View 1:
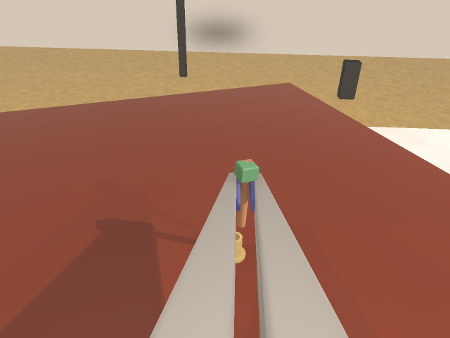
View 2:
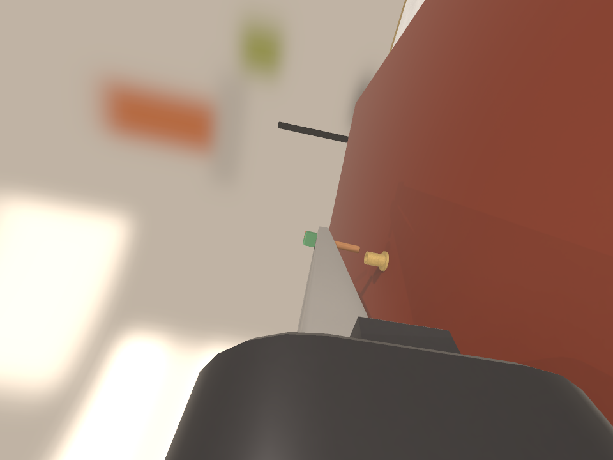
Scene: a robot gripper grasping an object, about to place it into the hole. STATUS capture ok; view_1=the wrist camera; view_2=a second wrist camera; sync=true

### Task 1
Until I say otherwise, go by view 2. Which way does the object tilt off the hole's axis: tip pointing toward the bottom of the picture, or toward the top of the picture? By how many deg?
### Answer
2.0° down
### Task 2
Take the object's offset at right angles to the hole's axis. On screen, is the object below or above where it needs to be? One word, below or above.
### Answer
above
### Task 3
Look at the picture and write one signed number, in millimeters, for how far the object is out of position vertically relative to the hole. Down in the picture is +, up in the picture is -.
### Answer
-3.9 mm
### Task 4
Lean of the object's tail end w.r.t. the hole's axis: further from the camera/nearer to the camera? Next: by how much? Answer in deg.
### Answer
1.2° nearer
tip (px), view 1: (240, 225)
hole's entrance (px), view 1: (234, 236)
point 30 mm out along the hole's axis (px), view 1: (236, 183)
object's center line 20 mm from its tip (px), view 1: (244, 190)
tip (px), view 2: (359, 249)
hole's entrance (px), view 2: (366, 257)
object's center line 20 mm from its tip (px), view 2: (326, 242)
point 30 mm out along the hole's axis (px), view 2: (316, 248)
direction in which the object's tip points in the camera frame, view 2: [0.97, 0.22, 0.09]
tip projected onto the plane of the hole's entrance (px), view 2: (367, 251)
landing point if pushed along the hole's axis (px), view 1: (240, 233)
